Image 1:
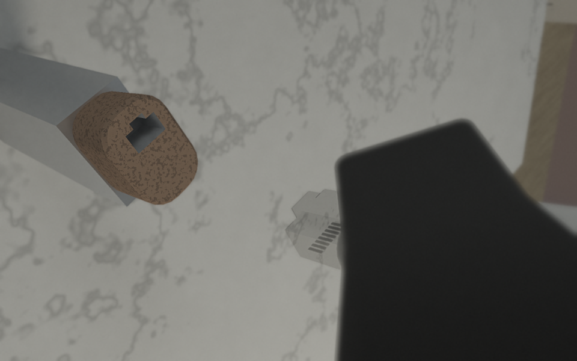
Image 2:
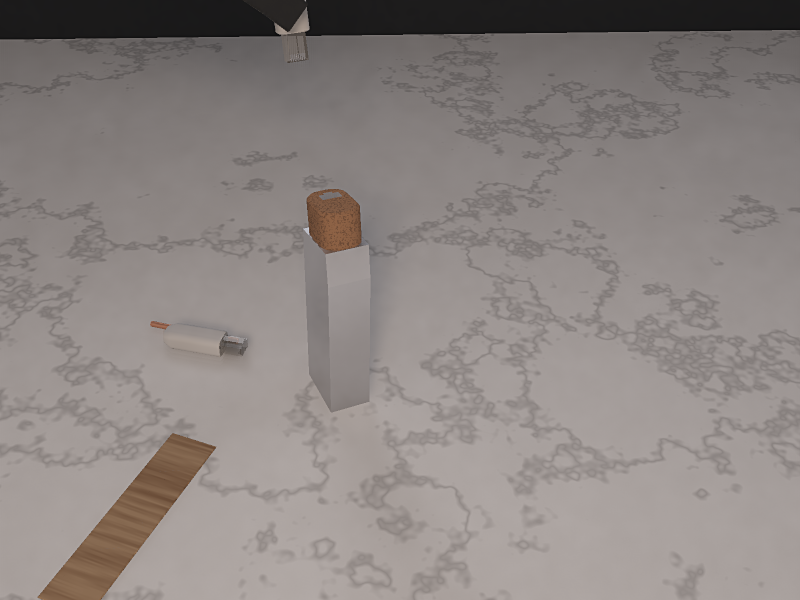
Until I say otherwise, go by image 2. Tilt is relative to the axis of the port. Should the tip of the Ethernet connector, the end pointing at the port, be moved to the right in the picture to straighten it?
No

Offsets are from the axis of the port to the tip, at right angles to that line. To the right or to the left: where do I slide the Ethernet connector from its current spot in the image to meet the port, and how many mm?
To the right, 12.8 mm

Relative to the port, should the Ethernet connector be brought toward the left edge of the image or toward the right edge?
It should be brought toward the right edge.

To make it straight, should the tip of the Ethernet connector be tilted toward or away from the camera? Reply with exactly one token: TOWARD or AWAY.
AWAY

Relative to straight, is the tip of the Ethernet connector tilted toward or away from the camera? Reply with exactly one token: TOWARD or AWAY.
TOWARD

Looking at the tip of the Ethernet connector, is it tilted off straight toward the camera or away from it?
Toward

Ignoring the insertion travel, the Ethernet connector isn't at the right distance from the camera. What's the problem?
It's too close to the camera.
